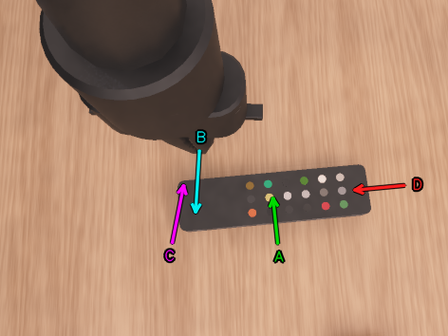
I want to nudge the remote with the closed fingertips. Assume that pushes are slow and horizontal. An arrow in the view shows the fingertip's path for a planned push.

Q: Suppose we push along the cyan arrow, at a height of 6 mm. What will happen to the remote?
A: It slides, and turns counterclockwise by about 20° (seen from above).
